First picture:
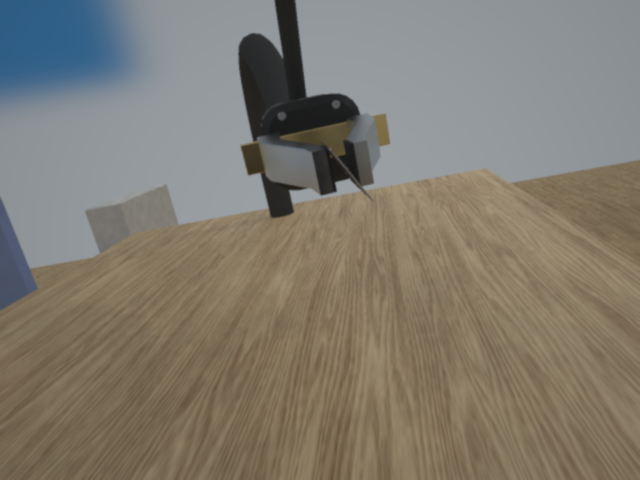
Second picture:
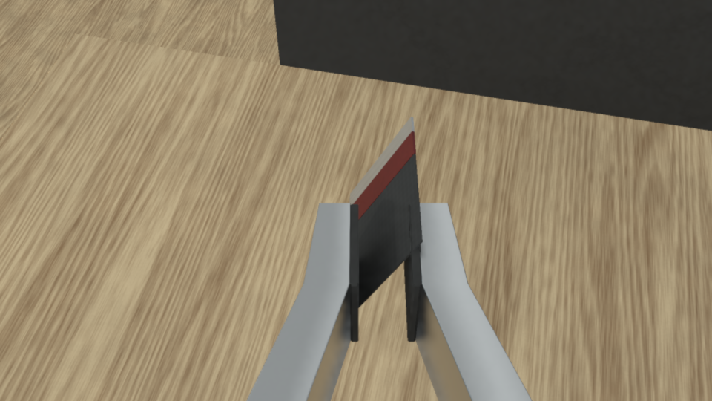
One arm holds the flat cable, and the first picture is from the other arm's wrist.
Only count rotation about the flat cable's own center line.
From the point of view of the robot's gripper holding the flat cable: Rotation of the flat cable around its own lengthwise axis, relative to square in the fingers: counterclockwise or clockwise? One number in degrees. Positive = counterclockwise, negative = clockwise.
-28
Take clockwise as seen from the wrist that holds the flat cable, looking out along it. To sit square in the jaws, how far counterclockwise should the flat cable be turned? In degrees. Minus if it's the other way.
28
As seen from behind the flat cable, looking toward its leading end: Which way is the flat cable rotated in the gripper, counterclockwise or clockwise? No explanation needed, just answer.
clockwise
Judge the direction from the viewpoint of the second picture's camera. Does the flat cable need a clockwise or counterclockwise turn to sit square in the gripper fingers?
counterclockwise
